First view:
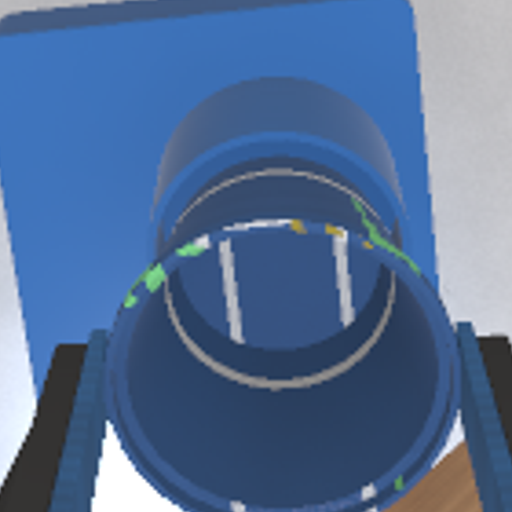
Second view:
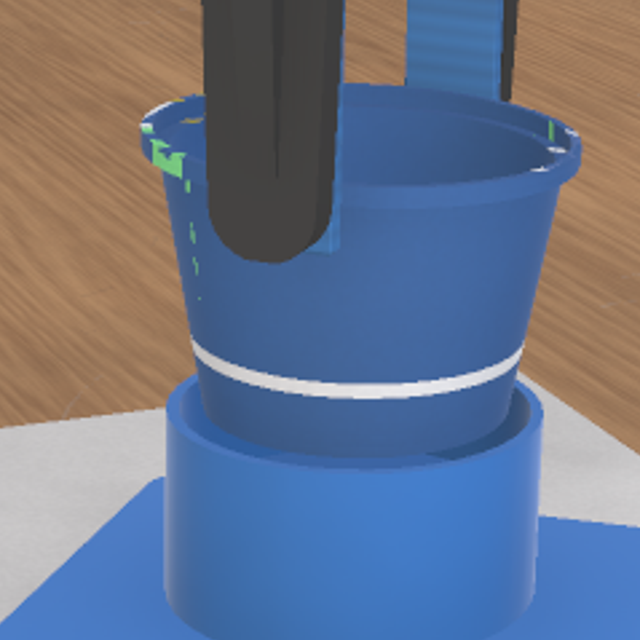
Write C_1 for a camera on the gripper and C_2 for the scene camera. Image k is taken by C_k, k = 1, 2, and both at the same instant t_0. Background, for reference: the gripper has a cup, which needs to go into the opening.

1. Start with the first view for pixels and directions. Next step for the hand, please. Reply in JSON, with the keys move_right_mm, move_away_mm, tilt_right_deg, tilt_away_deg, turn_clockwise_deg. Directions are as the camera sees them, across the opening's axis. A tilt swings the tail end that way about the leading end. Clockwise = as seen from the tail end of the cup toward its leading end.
{"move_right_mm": 0.0, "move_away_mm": 0.1, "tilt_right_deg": 0, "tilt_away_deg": 0, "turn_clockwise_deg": 0}
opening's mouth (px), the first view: [278, 255]
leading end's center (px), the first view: [278, 255]
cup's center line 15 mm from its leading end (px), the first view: [280, 316]
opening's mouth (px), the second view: [358, 405]
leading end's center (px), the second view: [357, 403]
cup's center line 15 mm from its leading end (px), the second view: [361, 264]
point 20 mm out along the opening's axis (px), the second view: [363, 218]
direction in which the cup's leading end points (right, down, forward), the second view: [-0.10, 0.95, 0.29]
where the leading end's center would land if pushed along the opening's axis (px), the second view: [357, 405]
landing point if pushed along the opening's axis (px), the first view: [278, 254]
